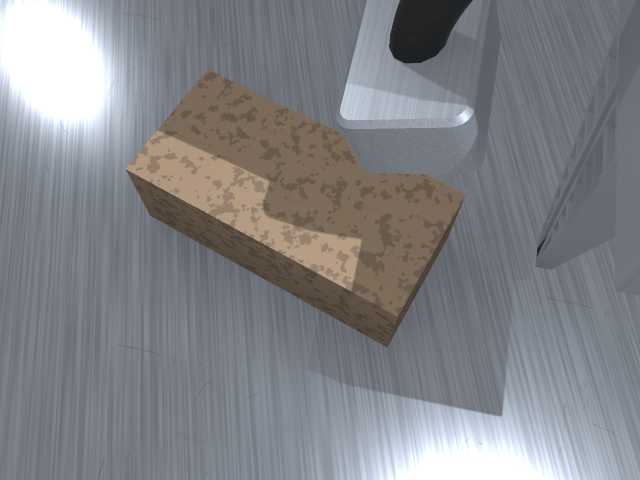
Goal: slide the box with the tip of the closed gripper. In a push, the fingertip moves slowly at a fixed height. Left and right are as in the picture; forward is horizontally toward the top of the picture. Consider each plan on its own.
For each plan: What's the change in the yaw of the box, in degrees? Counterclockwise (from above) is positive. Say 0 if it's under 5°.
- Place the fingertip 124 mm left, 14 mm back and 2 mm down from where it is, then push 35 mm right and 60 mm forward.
-40
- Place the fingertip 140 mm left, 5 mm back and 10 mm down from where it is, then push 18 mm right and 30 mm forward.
-23
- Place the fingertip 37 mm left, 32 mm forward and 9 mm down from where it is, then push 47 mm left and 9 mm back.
-20
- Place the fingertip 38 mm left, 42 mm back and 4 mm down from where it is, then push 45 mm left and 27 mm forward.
-10
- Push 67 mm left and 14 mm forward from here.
0
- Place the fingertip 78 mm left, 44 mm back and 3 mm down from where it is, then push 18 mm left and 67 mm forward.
19
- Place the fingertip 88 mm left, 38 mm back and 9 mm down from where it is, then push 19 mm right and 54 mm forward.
37
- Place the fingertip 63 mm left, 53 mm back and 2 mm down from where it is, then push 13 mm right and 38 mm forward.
18
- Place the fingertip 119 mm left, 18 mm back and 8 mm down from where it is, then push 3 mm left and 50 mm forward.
-30
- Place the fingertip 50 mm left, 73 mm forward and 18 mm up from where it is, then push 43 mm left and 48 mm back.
0
